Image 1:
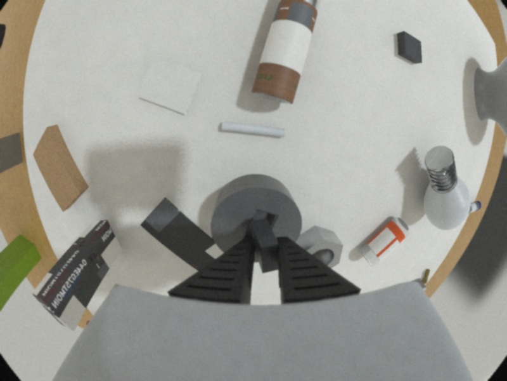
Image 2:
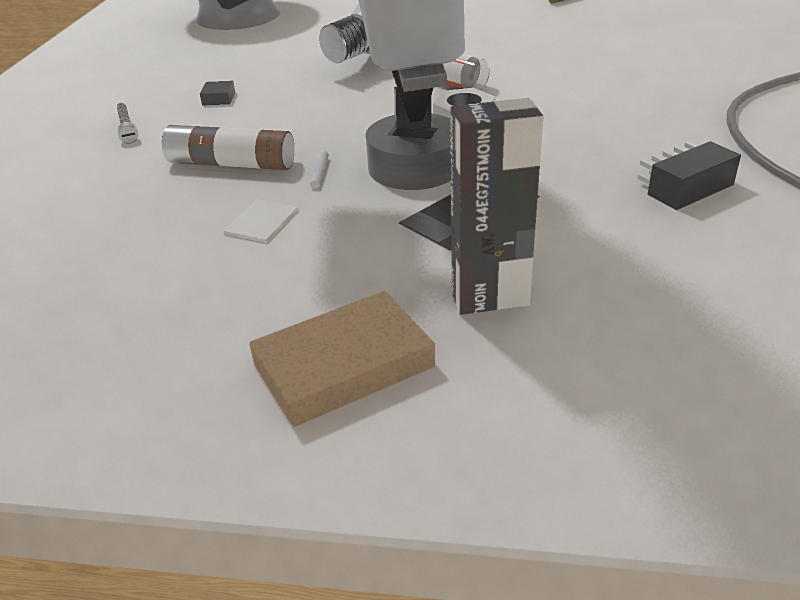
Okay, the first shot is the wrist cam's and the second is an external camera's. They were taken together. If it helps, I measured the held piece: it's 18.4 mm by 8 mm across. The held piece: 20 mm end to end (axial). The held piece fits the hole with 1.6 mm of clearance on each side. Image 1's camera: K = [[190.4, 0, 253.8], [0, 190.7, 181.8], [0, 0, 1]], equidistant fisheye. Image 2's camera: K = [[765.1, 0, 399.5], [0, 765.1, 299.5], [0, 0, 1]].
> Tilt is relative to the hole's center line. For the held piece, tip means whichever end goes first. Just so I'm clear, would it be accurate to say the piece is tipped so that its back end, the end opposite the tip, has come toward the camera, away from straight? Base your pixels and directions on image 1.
No

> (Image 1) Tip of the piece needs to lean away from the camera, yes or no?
Yes

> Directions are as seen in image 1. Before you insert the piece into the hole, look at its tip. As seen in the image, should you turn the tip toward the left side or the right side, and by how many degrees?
The right side, 8.0 degrees

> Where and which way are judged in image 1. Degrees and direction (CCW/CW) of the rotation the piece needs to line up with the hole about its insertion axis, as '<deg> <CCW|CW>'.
24.4 CW
